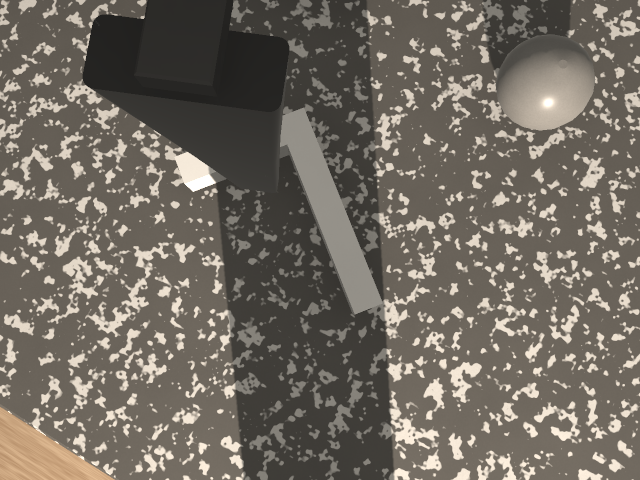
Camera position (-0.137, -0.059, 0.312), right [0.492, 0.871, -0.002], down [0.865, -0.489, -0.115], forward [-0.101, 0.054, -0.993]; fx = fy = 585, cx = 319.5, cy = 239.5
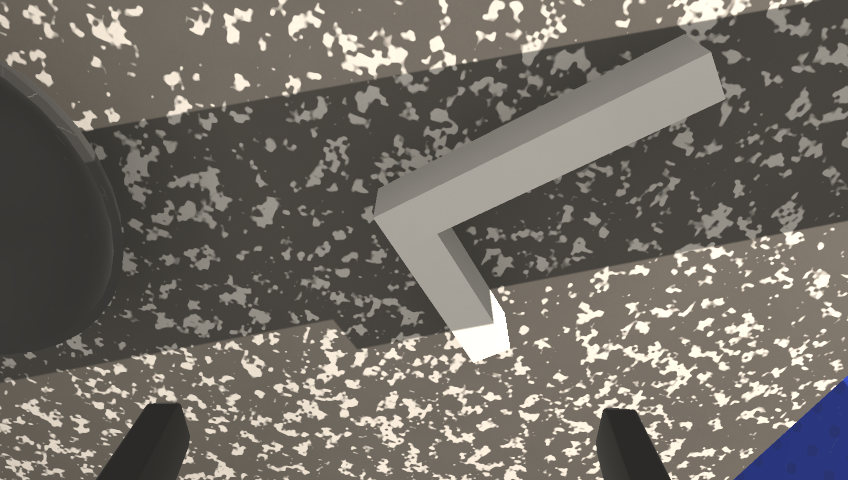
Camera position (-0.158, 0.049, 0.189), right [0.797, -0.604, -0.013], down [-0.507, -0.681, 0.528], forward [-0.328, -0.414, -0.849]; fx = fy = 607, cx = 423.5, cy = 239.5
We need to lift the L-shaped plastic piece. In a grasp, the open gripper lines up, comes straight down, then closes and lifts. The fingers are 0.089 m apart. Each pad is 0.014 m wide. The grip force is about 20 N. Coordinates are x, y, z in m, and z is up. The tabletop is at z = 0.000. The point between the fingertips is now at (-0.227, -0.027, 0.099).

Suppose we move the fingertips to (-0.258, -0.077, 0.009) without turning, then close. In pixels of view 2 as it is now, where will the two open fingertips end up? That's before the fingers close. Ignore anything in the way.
(309, 345) and (537, 348)

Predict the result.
A finger catches its edge, and pushes it aside.
